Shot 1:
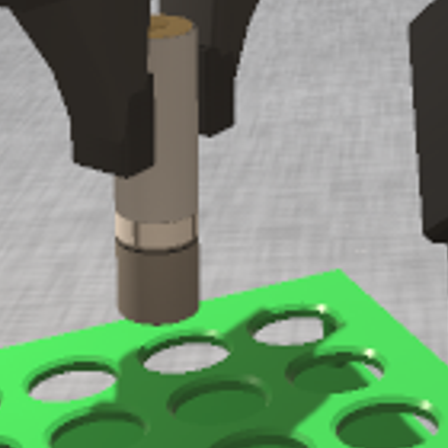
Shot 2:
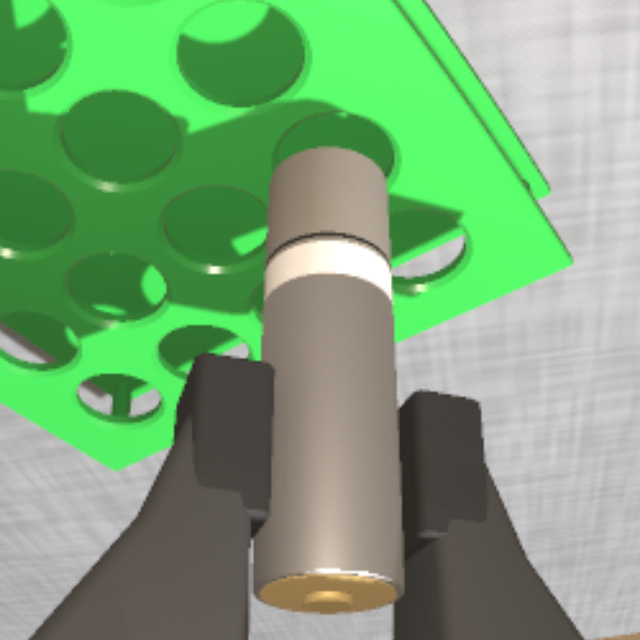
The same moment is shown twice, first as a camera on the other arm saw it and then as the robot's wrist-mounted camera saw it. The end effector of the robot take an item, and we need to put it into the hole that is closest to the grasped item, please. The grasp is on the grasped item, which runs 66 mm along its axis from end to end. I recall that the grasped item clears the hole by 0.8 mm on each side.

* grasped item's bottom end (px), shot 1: (158, 306)
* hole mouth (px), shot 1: (185, 349)
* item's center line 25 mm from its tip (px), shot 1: (156, 202)
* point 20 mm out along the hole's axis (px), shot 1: (173, 265)
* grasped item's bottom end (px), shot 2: (328, 186)
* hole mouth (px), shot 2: (336, 164)
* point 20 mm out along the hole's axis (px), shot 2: (341, 244)
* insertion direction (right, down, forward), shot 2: [-0.03, -0.83, 0.56]
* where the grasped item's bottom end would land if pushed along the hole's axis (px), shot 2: (325, 144)
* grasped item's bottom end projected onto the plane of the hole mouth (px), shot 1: (164, 353)

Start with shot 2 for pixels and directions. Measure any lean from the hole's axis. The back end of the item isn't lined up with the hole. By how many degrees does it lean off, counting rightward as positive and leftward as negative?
-2°

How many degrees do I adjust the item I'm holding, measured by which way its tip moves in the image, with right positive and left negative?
-2°

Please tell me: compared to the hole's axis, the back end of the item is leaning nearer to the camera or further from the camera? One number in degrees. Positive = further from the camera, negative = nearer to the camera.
7

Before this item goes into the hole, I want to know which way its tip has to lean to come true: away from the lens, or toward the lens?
Away from the lens

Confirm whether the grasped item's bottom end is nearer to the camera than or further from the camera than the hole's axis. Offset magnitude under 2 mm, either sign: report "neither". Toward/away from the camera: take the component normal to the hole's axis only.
nearer

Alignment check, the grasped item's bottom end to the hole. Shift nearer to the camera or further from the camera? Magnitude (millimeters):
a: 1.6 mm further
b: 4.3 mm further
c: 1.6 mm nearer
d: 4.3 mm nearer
b

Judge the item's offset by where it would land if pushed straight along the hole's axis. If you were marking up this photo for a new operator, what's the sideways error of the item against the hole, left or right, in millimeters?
Left, 1.6 mm

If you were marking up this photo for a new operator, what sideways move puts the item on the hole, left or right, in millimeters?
Right, 1.6 mm
